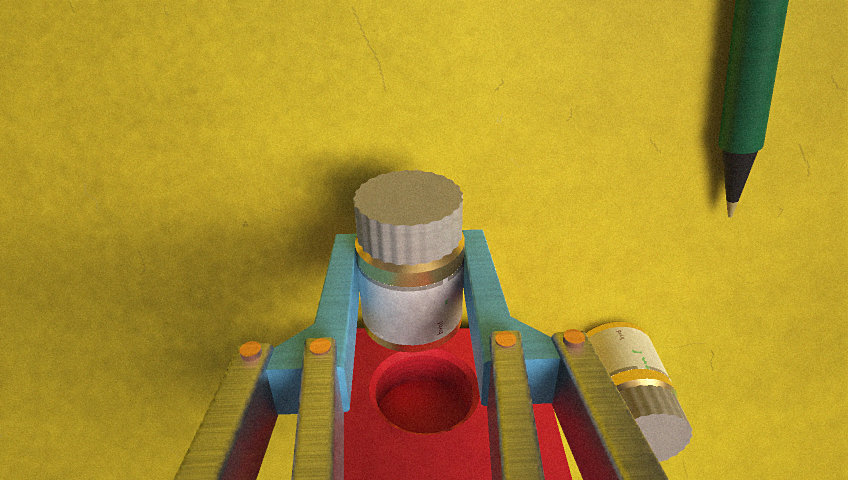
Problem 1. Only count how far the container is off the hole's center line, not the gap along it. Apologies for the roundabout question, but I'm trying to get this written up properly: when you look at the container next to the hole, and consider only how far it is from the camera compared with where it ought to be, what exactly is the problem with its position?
It's too far from the camera

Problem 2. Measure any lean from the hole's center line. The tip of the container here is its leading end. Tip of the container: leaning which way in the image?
Right

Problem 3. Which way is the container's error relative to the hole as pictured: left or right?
Left
